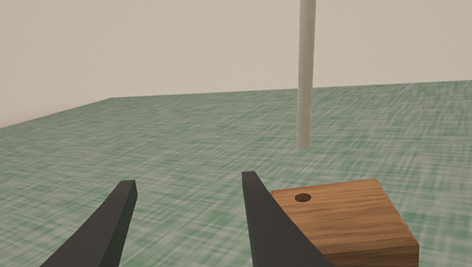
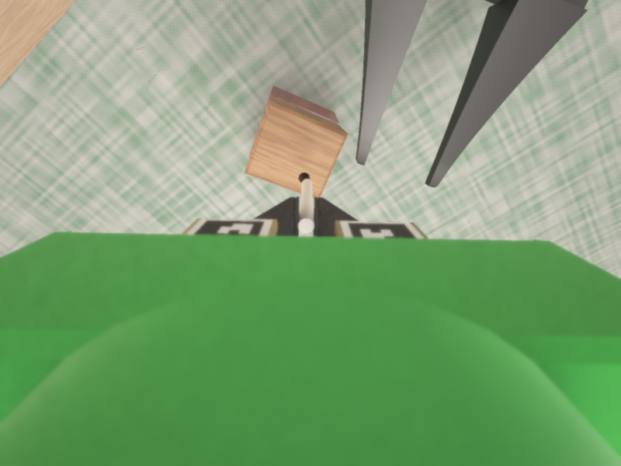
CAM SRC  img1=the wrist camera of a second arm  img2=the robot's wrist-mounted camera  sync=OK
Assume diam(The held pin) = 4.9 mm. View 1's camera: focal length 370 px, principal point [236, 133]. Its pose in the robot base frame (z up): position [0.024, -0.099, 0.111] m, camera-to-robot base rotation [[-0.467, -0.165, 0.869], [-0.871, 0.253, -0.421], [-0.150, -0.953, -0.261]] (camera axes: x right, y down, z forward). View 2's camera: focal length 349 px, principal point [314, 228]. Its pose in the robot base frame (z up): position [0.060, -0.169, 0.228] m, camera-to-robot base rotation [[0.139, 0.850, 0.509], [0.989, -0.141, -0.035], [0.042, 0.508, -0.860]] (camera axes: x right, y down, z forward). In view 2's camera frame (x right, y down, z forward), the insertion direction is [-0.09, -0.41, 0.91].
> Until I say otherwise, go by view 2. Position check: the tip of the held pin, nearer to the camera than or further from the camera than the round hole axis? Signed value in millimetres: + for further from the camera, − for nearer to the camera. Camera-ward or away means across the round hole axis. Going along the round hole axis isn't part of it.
-4
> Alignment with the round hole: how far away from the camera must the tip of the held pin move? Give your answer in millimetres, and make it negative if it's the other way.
4
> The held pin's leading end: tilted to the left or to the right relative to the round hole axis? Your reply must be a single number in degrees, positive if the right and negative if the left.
3
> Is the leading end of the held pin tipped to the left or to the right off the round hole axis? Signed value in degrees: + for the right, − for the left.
3
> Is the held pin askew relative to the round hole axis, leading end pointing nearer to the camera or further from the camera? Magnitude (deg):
7 degrees further
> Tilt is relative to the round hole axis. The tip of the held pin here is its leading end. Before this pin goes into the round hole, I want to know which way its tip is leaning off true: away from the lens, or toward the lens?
Away from the lens
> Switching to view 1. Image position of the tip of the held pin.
[303, 144]
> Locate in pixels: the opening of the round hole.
[303, 197]
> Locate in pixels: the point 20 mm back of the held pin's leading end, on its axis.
[305, 92]
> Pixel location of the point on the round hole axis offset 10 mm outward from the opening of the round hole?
[300, 175]
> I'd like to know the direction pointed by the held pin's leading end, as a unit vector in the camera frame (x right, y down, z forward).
[0.05, 0.90, 0.44]
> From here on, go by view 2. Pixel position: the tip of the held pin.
[306, 183]
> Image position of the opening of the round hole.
[304, 178]
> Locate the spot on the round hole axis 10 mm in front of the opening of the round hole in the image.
[305, 183]
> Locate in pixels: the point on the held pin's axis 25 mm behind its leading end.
[306, 195]
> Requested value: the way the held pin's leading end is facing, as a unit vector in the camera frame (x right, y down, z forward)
[-0.02, -0.32, 0.95]
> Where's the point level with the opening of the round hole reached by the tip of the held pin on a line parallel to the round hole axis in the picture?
[303, 170]
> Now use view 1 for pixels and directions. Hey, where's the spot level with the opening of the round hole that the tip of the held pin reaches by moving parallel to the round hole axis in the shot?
[308, 202]
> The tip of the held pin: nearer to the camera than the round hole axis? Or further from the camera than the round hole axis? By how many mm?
4 mm nearer
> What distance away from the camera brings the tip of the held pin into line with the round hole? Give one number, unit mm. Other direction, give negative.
4
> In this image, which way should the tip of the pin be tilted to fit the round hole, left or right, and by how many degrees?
Right, 6 degrees
